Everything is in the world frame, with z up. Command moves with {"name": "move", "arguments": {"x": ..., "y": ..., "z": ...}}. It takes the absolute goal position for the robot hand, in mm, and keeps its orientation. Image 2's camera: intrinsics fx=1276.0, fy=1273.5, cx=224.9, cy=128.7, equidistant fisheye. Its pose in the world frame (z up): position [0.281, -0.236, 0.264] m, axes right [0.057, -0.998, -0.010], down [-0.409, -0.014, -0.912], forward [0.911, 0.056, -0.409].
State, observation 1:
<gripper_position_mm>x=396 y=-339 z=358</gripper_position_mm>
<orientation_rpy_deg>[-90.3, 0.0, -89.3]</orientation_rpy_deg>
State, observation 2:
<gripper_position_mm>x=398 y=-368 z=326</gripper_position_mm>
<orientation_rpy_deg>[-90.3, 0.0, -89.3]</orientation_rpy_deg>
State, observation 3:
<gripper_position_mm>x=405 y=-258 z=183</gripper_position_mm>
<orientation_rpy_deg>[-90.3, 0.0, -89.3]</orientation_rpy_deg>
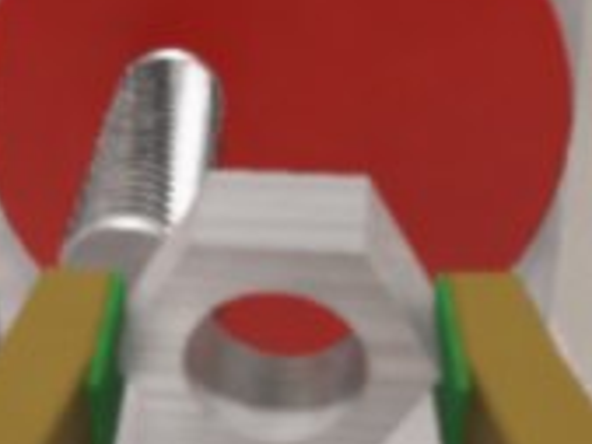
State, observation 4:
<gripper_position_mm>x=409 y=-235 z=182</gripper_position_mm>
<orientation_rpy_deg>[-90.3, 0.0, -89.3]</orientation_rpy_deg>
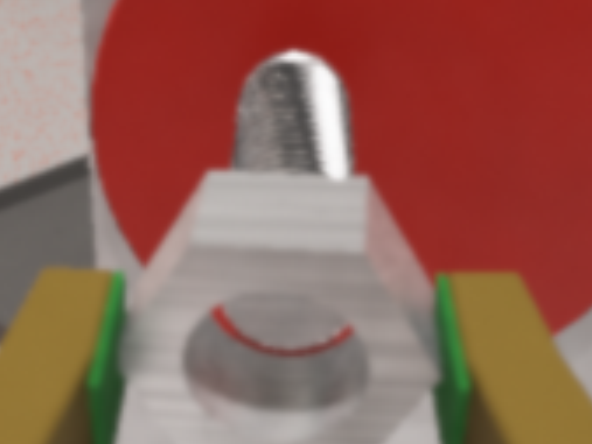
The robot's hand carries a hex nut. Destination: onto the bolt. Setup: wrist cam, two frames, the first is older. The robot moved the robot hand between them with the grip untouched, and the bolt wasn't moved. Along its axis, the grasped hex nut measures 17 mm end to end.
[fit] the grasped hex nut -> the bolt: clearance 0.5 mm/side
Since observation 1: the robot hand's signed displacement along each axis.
x=13 y=104 z=-176
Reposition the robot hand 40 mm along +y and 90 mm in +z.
{"name": "move", "arguments": {"x": 409, "y": -195, "z": 272}}
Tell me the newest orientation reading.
[-90.3, 0.0, -89.3]
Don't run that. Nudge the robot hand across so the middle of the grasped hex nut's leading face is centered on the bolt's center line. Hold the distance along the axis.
{"name": "move", "arguments": {"x": 409, "y": -235, "z": 174}}
